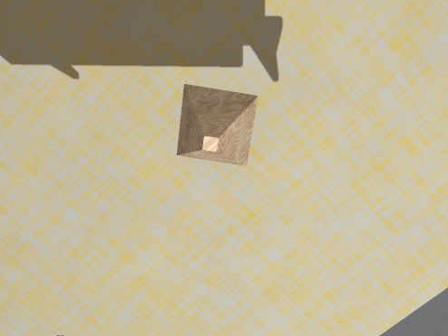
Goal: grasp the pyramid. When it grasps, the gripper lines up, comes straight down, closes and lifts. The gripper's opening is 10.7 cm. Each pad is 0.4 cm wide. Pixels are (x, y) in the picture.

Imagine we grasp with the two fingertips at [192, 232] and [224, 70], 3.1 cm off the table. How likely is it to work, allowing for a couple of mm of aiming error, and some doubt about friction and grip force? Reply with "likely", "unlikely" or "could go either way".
likely
